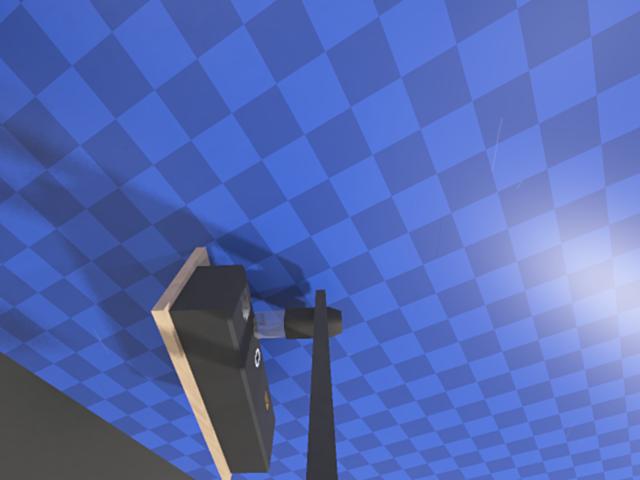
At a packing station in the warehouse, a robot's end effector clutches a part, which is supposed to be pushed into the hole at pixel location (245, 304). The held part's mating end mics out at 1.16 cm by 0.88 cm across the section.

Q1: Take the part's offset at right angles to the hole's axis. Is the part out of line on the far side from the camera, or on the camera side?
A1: On the far side from the camera, 18.0 mm.
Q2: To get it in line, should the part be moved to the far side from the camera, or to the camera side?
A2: To the camera side, 18.0 mm.
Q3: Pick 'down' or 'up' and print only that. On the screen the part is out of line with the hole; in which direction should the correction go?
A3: up
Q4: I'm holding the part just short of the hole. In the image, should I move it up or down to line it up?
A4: up
